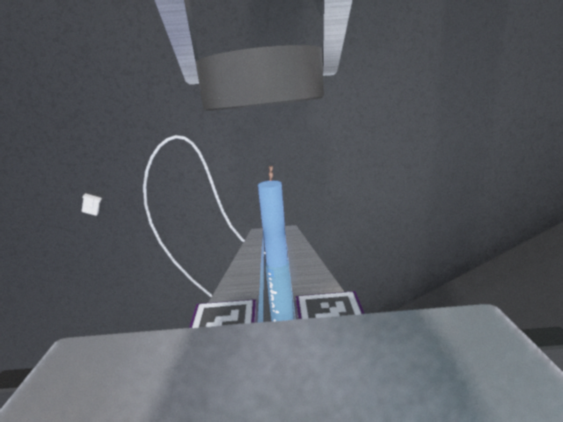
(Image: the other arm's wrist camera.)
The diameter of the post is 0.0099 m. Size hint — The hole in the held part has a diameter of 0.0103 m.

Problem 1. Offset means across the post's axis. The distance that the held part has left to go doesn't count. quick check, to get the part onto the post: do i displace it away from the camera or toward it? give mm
toward the camera, 7.6 mm

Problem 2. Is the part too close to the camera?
No.

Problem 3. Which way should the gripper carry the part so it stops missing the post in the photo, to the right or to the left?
It should carry it to the left.

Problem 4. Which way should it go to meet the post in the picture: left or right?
Left

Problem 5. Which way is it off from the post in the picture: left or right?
Right
